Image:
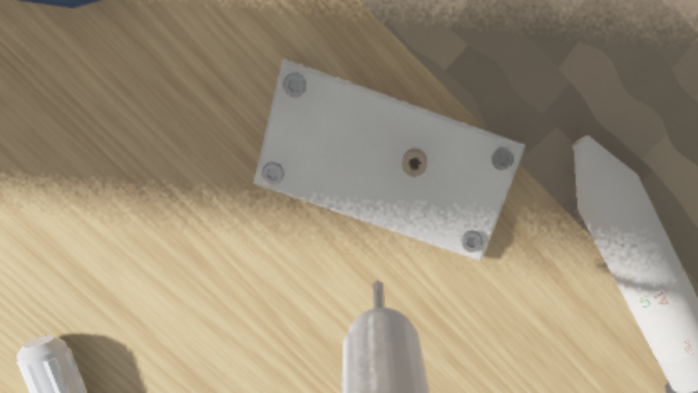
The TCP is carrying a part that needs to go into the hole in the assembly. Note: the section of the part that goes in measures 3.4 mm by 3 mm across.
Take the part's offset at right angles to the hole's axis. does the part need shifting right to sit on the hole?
yes
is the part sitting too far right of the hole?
no
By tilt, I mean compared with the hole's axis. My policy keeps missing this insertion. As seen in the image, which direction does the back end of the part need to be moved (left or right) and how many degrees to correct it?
Left, 5 degrees
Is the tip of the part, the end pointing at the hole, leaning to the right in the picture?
No
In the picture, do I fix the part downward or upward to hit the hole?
Fix it upward in the picture.
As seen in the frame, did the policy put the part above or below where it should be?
Below
